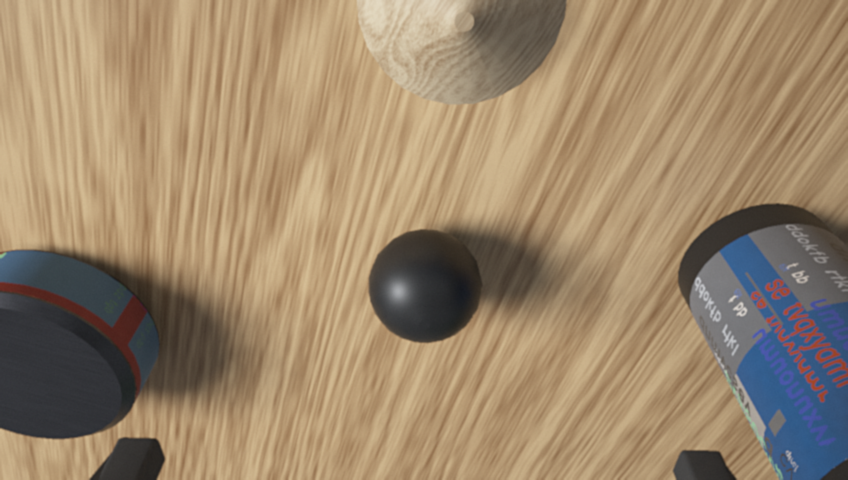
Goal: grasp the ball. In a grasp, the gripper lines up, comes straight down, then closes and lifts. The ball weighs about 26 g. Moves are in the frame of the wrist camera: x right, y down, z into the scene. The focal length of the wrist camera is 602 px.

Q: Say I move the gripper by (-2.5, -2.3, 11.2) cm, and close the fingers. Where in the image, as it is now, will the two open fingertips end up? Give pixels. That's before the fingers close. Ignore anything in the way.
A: (225, 286) and (488, 292)

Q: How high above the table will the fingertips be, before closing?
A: 2.4 cm

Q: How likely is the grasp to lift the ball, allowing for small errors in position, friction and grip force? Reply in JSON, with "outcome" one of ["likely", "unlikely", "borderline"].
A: {"outcome": "likely"}
